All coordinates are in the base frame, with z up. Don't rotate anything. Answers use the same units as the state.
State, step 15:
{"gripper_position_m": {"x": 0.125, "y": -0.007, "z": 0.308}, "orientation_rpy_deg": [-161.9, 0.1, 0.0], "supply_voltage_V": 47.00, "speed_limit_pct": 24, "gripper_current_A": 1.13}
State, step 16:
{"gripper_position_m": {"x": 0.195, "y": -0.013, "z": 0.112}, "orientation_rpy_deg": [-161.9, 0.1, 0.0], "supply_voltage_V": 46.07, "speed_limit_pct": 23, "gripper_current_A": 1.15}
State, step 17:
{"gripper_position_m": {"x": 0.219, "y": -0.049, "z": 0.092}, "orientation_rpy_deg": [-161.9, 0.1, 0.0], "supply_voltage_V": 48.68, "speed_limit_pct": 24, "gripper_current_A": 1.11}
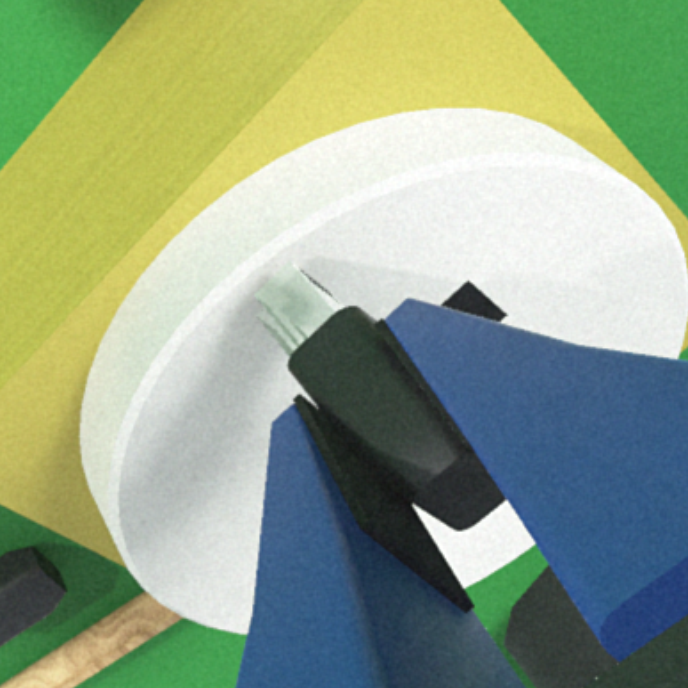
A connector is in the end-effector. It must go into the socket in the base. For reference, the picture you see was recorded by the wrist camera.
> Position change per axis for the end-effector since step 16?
{"x": 0.024, "y": -0.036, "z": -0.020}

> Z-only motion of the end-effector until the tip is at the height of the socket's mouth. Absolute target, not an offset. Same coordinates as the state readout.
{"x": 0.219, "y": -0.049, "z": 0.090}
